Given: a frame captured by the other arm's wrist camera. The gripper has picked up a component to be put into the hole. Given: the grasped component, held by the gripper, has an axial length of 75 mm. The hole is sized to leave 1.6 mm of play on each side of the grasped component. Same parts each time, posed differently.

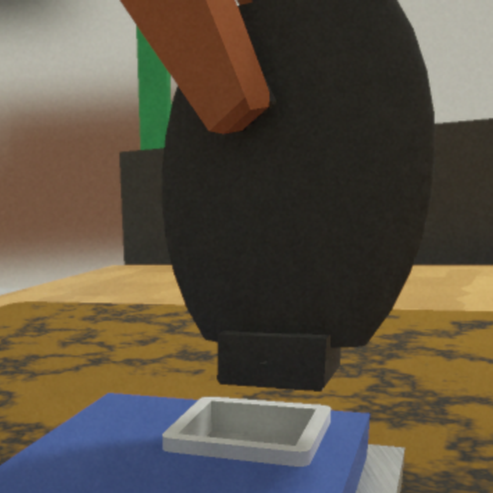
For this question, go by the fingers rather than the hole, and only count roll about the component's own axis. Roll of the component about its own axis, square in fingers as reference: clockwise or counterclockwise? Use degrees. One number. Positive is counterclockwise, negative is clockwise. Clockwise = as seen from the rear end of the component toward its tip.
23
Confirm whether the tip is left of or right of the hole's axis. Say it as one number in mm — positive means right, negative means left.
6.6
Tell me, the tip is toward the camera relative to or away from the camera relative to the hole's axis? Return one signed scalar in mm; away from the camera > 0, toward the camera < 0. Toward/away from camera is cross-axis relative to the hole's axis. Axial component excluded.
2.1
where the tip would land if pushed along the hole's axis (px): (279, 418)

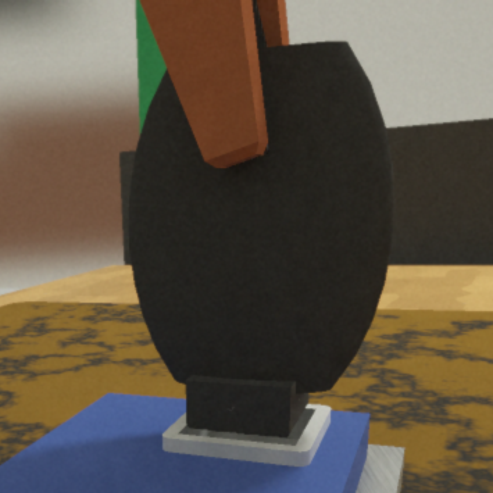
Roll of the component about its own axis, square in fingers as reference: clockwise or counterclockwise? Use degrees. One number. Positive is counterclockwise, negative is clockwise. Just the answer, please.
0
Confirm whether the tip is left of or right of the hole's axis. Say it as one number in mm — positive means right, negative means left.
0.0
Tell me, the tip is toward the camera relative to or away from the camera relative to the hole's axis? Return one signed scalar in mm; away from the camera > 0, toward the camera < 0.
0.0
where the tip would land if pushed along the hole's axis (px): (249, 420)

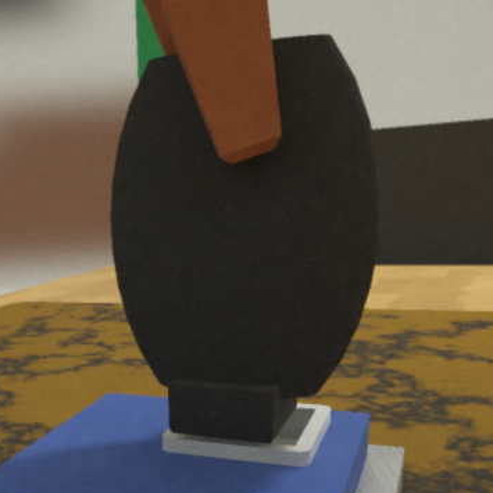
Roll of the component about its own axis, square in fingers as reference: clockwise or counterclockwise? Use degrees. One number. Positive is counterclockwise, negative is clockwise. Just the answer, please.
-22
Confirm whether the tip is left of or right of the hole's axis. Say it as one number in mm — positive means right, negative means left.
-3.2
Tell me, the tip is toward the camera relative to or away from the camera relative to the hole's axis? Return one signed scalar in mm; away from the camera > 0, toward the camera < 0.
-4.5
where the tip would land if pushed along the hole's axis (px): (234, 427)

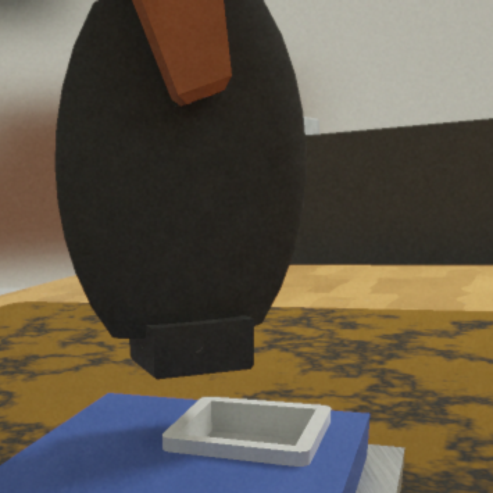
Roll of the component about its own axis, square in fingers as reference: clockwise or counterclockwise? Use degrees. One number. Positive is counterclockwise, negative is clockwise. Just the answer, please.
7
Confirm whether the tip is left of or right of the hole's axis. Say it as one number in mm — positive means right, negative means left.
-13.5
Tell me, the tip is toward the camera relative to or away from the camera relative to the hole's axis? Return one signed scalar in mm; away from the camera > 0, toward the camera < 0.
2.9
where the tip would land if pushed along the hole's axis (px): (189, 417)
